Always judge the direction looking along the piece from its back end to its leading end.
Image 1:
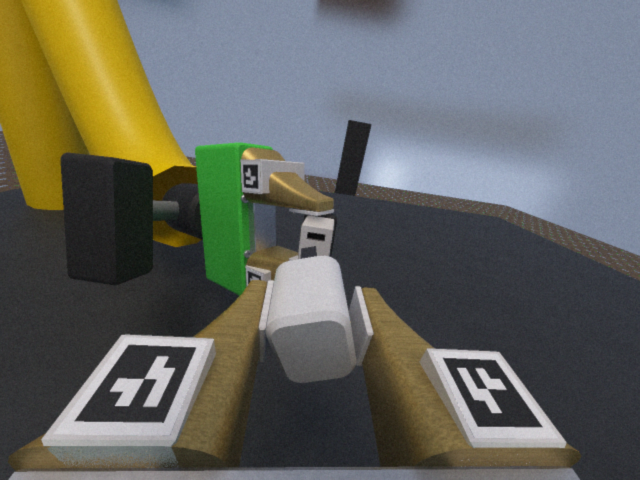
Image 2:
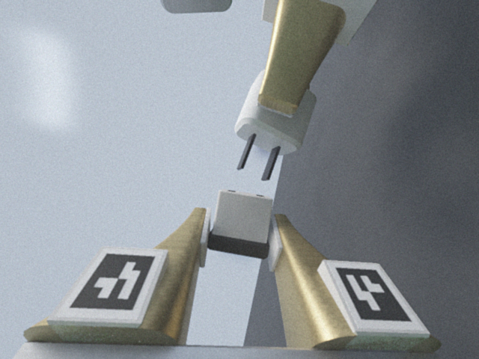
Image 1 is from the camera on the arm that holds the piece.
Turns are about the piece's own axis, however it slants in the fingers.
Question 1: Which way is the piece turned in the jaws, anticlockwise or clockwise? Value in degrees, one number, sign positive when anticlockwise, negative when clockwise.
17
